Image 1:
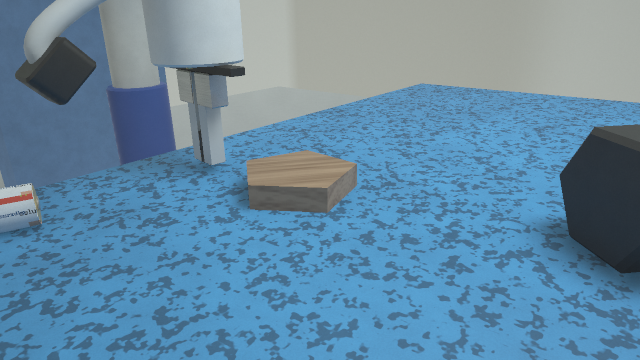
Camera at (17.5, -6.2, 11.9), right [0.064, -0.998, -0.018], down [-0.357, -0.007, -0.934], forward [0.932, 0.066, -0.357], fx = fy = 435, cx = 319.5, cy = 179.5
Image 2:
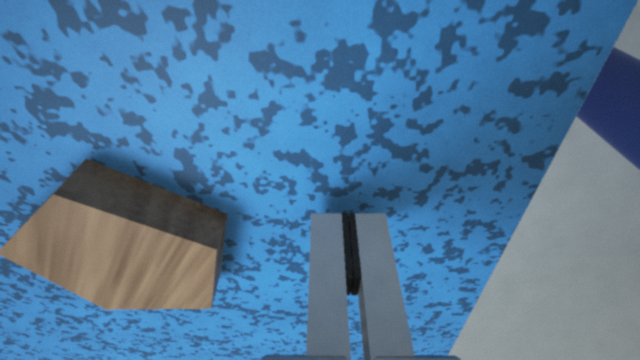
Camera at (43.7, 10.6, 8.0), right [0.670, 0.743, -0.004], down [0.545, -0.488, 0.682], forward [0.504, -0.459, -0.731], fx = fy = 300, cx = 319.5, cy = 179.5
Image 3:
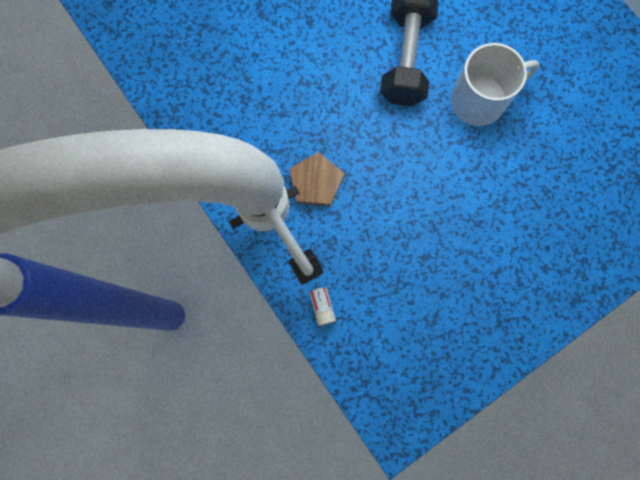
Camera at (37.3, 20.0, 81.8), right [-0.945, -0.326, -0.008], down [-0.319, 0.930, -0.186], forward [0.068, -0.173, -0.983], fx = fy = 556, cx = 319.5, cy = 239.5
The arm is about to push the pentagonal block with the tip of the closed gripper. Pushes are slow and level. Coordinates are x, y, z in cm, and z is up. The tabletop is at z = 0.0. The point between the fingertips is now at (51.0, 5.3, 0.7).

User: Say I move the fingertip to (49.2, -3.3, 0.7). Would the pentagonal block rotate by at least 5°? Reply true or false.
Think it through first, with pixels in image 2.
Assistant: The push goes from (347, 222) to (184, 279).
In image 2, it goes mostly left.
The center of mass is at (132, 252).
The push's line passes below the center of mass.
Pushing left, below the center of mass, turns it clockwise.
Answer: true

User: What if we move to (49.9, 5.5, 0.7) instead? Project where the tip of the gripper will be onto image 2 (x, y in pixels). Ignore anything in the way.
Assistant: (331, 205)

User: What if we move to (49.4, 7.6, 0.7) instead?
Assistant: (372, 166)

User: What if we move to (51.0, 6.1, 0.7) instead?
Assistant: (364, 213)

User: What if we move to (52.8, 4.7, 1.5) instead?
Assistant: (363, 263)

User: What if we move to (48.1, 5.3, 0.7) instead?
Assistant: (291, 180)

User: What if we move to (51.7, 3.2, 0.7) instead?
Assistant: (317, 250)
